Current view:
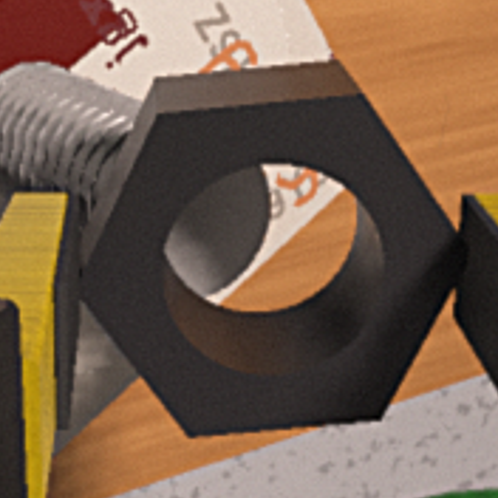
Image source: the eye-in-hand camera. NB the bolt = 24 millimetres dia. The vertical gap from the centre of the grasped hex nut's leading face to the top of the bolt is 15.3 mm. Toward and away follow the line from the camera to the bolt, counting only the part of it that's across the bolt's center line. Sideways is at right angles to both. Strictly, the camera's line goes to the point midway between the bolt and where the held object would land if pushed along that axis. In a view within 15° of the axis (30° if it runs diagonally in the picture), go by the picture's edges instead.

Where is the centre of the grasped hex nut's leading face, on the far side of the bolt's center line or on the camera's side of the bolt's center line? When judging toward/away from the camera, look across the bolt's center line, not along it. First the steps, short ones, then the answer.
Leading end at (257, 219), bolt at (203, 221)
Gap along the axis ≈ 15.3 mm
Pushed straight on, it lands at (194, 187)
Its miss has a component of 24.1 px towards the camera
Scale that way ≈ 6.02 px/mm
Offset = 24.1 / 6.02 = 4.0 mm
Answer: Camera's side

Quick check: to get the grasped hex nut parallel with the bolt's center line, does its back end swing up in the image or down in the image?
Up

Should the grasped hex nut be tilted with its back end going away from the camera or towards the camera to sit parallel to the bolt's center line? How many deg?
Away, 26°
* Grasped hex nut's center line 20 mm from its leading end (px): (272, 271)
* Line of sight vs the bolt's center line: 36°
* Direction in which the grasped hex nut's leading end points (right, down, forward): [0.00, -0.29, 0.96]
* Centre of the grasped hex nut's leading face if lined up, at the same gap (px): (267, 254)
